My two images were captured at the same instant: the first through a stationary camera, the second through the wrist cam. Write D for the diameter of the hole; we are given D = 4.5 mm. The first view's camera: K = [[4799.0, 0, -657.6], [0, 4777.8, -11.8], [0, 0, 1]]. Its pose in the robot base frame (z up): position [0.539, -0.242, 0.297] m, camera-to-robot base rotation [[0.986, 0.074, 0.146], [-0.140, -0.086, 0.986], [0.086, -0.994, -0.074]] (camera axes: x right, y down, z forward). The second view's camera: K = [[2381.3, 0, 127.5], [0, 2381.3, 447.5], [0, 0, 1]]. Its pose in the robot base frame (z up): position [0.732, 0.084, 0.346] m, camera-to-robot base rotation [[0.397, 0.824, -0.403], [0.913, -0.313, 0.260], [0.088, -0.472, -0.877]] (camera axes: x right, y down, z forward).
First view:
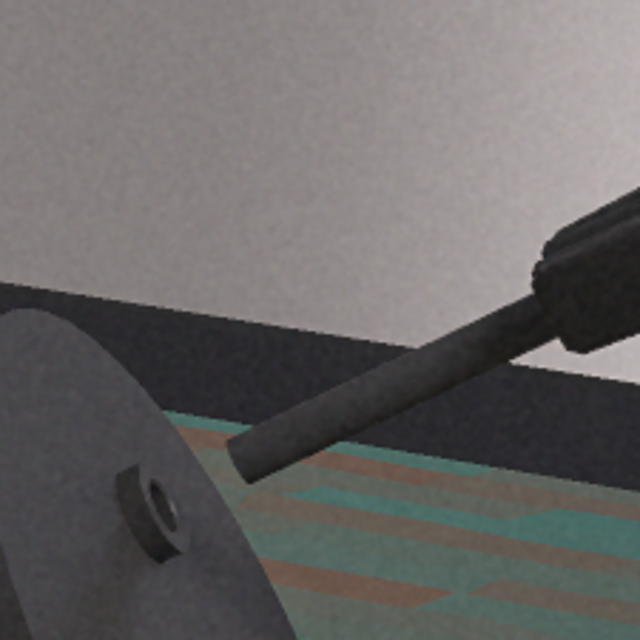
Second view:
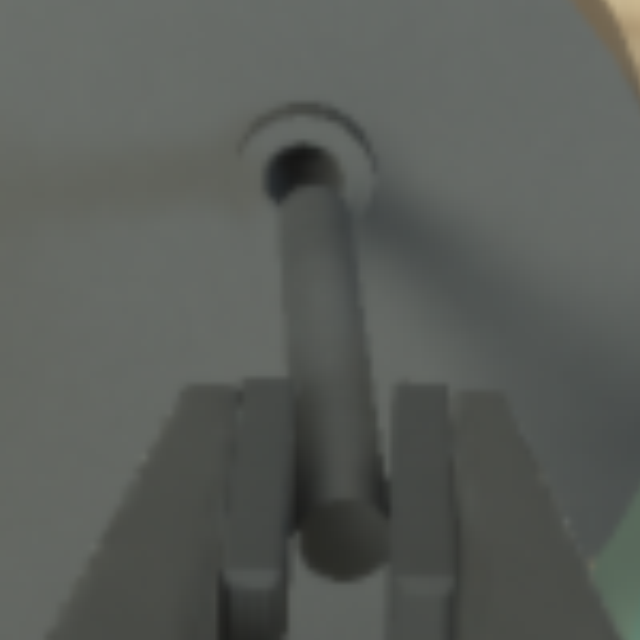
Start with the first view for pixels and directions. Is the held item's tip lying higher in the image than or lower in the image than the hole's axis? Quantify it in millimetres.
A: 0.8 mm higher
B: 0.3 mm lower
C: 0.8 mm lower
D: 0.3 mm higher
A
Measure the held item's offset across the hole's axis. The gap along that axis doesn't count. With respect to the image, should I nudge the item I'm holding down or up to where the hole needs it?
down
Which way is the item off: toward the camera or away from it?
Away from the camera, 0.7 mm.
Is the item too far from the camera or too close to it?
Too far from the camera, by 0.7 mm.
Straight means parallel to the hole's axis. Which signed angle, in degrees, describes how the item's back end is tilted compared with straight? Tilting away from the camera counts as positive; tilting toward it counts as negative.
+3°
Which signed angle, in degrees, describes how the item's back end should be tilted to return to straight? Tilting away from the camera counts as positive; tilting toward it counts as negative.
-3°
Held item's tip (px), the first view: (238,462)
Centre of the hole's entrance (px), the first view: (164,506)
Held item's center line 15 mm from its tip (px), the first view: (402,383)
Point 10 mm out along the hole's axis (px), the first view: (271,457)
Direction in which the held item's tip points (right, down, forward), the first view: [-0.82, 0.46, 0.34]
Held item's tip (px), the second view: (314,219)
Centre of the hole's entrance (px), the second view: (303,182)
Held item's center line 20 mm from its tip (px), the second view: (329,377)
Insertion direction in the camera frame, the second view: [0.09, -0.47, 0.88]
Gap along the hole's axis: 7.1 mm
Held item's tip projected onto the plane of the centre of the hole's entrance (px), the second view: (317,172)
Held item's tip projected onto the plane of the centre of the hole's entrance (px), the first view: (162,496)
